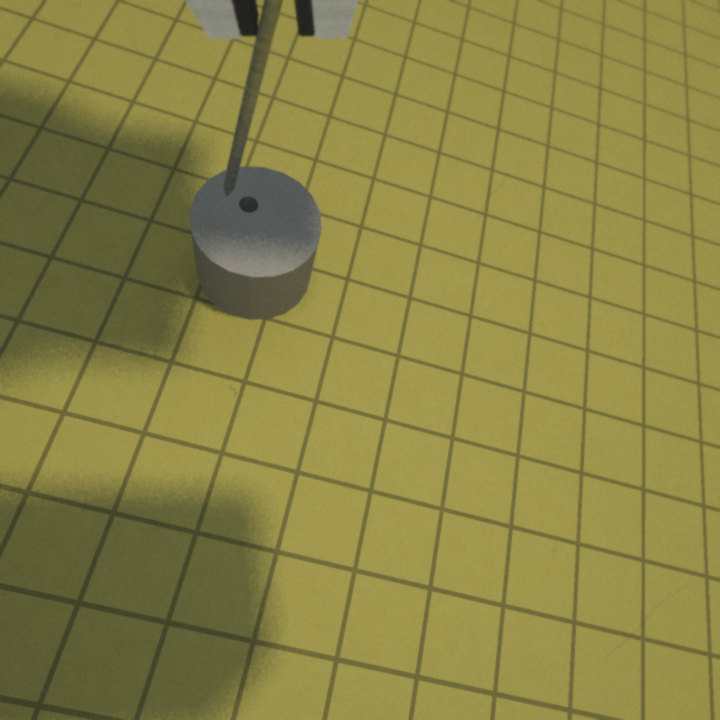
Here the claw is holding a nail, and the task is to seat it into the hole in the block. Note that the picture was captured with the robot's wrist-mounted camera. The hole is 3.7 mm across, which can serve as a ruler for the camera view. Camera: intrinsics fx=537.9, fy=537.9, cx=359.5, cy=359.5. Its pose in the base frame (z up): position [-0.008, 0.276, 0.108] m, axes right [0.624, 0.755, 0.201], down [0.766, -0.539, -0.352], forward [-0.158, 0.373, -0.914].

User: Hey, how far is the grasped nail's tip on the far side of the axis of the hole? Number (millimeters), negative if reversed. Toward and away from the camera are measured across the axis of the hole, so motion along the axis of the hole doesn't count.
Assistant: 0.0

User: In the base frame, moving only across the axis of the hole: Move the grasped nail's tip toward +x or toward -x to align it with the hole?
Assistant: +x

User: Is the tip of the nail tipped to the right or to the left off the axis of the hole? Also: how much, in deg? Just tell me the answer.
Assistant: Left, 9.1°

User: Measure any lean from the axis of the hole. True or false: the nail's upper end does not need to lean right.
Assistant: true

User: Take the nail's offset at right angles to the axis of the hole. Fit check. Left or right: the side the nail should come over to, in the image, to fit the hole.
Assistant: Right

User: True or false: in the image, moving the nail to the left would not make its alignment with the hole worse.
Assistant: False

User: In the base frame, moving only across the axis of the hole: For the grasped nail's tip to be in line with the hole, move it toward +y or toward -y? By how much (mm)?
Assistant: +y, 3.4 mm

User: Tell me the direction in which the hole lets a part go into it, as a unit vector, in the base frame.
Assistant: [0.00, 0.00, -1.00]

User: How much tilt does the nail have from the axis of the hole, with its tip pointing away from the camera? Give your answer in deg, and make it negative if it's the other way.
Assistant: +3.0

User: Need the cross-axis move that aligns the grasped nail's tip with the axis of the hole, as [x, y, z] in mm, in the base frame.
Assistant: [2.3, 3.4, 0.0]

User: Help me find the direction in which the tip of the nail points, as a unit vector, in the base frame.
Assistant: [-0.13, -0.10, -0.99]

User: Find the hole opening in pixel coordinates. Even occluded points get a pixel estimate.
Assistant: [248, 204]

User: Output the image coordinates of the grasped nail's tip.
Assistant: [226, 195]

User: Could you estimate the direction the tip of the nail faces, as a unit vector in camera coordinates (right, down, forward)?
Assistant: [-0.36, 0.30, 0.88]

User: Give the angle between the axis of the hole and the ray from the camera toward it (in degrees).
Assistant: 36.4°

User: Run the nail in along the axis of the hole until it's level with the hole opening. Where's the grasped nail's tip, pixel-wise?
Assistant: [226, 203]

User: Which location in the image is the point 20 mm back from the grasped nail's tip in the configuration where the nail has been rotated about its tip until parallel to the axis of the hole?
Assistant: [223, 114]
